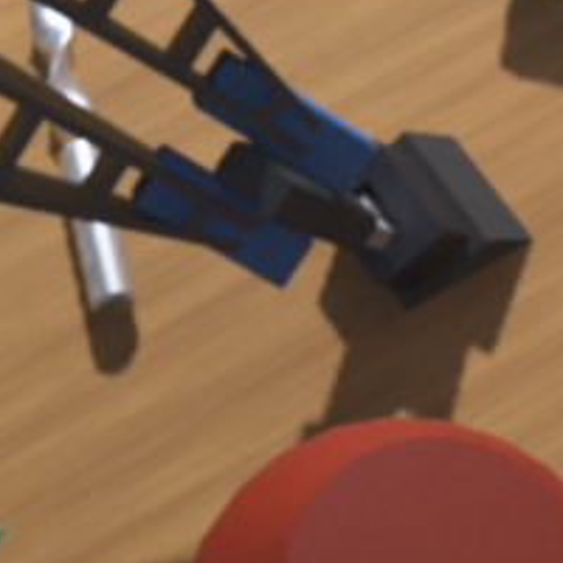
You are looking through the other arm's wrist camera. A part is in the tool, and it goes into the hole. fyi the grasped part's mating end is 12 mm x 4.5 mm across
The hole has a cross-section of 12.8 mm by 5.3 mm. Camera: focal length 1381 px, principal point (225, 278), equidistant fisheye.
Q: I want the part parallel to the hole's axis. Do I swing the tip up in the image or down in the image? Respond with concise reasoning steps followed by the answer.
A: Tip at (366, 224)
30 mm back along its center line: (293, 194)
If it were straight, that would be at (292, 204)
The difference has a component of 10.5 px up in the image
At about 5.61 px/mm, that's 10.5 / 5.61 = 1.9 mm
Its tail end leans asin(1.9 / 30) = 4° that way, so its tip points down in the image
Final answer: Up
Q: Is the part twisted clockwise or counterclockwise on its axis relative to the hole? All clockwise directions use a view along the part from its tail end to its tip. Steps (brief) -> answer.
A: Across its tip, its midline runs from (360, 234) to (373, 215)
Matched to the hole, that would run from (358, 232) to (375, 217)
So it's rolled about 16° counterclockwise
Final answer: Counterclockwise
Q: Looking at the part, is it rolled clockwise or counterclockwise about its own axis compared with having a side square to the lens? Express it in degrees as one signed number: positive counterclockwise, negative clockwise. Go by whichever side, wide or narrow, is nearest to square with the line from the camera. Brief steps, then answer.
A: Across its tip, its midline runs from (360, 234) to (373, 215)
Square to the camera, that would run from (362, 235) to (371, 214)
So it's rolled about 13° clockwise
Final answer: -13
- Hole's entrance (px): (375, 211)
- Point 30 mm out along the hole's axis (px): (301, 190)
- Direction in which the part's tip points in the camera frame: [0.52, 0.15, 0.84]
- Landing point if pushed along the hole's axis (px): (370, 225)
